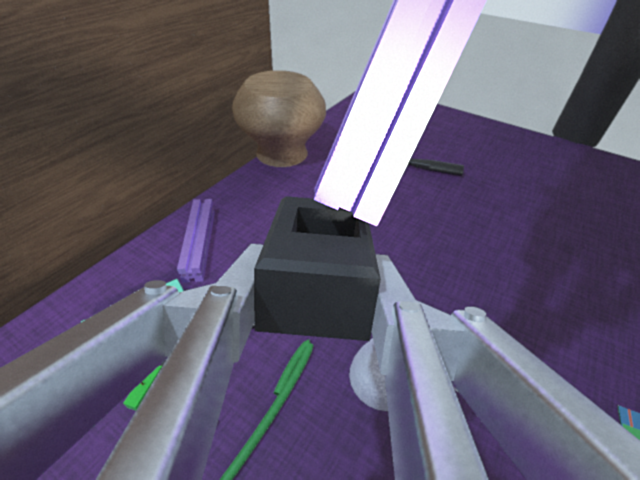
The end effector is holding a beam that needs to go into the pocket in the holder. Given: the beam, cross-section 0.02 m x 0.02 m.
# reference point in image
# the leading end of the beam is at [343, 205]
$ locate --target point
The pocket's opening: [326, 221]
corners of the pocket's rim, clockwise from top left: [297, 206], [357, 211], [360, 237], [291, 231]
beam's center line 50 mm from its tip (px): [416, 43]
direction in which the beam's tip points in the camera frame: [-0.39, 0.88, 0.27]
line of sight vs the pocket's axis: 67°
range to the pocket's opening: 11.9 cm
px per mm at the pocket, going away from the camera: 1.2
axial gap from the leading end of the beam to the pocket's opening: 6.4 mm
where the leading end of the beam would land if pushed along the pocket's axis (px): [341, 224]

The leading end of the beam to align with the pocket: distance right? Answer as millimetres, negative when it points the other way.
-4.9

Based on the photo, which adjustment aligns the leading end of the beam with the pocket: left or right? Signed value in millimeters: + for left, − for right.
+4.9

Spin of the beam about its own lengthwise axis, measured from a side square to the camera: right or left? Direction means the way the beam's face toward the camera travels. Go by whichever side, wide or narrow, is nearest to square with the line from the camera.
right

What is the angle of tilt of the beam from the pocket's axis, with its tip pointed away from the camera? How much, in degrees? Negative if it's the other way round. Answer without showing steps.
-10

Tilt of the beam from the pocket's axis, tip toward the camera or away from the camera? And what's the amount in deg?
toward, 10°

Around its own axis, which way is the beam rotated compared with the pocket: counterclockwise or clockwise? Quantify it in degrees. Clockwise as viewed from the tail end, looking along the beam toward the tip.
0°

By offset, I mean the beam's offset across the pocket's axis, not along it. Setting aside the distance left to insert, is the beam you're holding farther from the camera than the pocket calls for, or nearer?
Nearer

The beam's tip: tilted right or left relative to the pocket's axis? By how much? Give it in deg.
left, 18°
